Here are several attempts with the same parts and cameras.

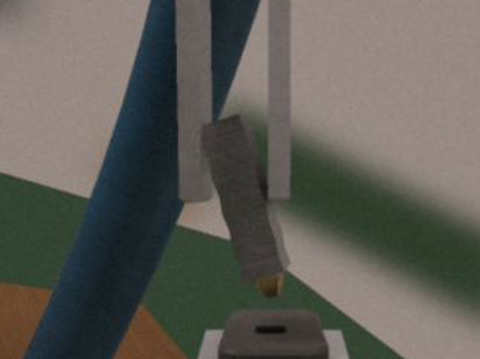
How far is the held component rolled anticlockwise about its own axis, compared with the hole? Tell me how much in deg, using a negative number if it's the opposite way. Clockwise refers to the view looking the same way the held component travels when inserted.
-10
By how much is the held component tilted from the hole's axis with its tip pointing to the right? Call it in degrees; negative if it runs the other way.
16
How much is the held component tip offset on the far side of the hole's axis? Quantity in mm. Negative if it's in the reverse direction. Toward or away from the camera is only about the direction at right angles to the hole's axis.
-1.6
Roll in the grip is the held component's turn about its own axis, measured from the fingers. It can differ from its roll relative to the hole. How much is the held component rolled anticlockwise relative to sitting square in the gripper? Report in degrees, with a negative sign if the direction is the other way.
-10
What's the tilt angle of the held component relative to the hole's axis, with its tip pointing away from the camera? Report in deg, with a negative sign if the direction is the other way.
2

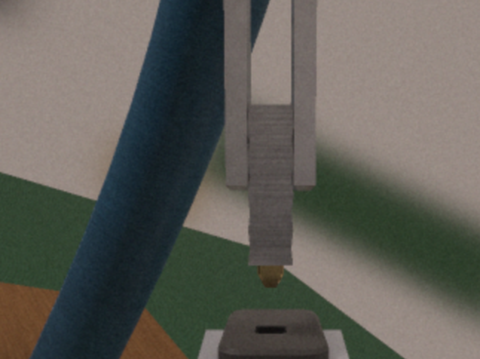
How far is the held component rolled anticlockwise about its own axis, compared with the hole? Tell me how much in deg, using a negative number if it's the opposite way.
0
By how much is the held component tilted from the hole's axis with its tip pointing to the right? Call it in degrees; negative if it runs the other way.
0
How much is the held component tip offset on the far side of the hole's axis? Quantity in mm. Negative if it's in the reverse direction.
0.0
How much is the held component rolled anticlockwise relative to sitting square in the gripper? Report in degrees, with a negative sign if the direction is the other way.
0
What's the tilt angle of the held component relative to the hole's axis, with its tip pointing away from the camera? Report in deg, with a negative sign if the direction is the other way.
0

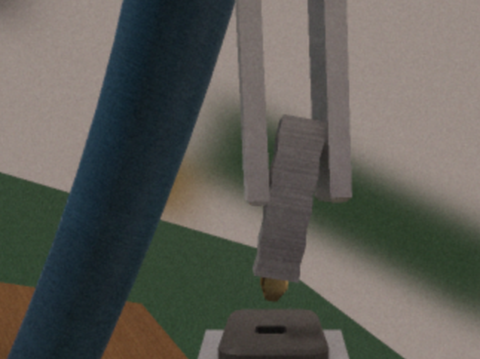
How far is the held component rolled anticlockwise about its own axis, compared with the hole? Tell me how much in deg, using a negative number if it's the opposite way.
5
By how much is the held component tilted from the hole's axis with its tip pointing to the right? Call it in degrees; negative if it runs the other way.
-10
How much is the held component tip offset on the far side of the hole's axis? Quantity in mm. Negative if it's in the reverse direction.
-2.7
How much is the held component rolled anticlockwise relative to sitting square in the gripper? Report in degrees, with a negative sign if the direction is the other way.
0
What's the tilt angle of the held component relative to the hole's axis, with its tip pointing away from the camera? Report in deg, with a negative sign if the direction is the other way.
-1

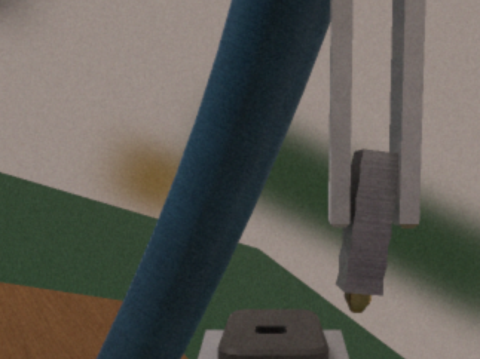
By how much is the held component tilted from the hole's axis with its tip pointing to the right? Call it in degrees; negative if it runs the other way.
-6
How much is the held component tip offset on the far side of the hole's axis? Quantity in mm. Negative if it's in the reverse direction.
13.3
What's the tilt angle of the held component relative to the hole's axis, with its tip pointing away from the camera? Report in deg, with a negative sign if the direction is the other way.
0

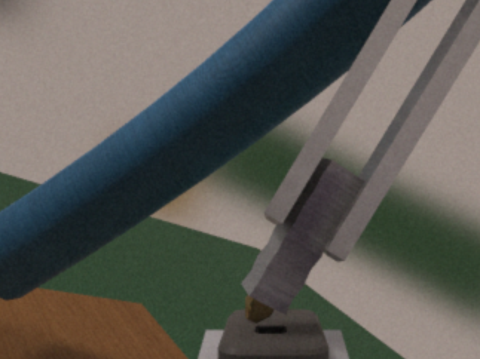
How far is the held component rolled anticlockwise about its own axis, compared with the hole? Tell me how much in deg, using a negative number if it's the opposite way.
16
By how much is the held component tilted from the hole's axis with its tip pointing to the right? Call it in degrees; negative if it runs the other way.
-31
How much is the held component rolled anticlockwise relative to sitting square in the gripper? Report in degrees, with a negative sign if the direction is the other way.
16
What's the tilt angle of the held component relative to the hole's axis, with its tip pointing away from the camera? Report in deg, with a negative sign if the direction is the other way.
-1

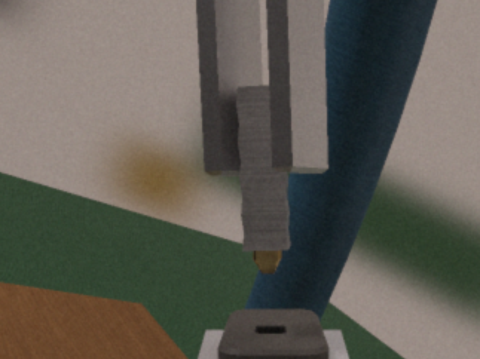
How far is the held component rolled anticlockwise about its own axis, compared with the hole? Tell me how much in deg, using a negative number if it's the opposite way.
-5
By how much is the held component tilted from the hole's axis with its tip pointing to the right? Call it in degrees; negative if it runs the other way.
2
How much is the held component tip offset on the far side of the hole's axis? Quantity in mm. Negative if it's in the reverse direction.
-2.1
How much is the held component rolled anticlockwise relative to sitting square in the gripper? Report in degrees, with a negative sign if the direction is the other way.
20
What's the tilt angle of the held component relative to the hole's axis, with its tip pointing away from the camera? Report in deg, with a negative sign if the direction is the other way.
0

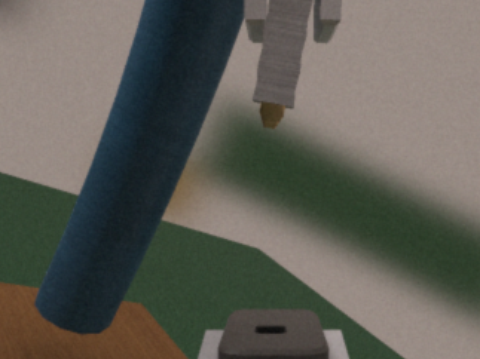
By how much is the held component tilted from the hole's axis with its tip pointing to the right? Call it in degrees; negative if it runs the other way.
-10
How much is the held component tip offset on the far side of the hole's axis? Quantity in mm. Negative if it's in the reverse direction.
10.2
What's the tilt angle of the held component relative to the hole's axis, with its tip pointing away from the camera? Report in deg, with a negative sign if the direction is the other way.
6

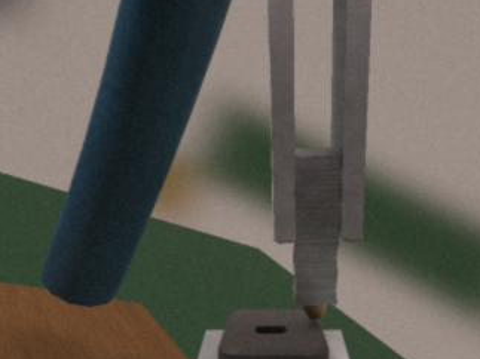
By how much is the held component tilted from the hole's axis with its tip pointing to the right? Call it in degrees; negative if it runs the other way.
1
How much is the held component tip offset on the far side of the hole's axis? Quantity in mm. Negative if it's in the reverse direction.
6.7
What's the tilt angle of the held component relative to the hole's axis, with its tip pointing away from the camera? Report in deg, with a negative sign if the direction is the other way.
15
